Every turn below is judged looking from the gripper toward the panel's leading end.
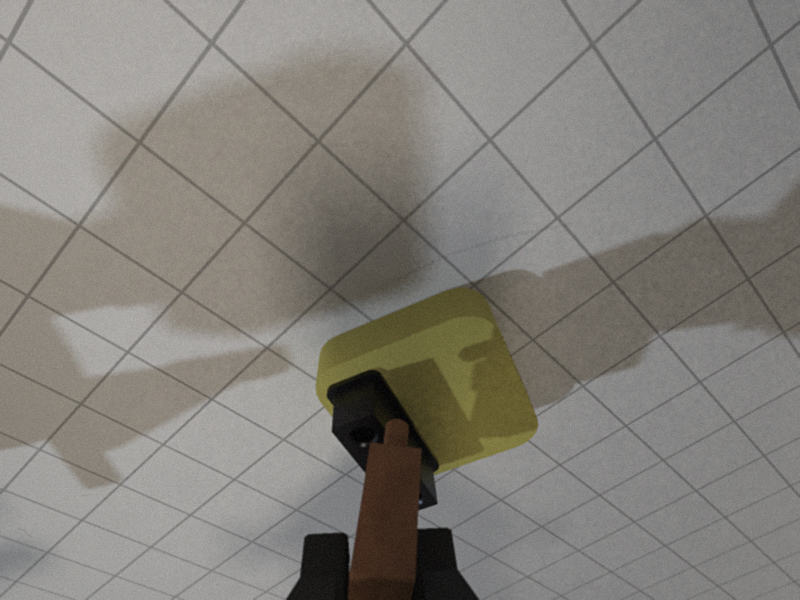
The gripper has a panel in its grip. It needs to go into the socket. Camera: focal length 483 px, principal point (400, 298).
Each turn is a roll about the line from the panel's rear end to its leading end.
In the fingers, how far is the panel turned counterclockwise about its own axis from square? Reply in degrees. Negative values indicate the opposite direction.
-5
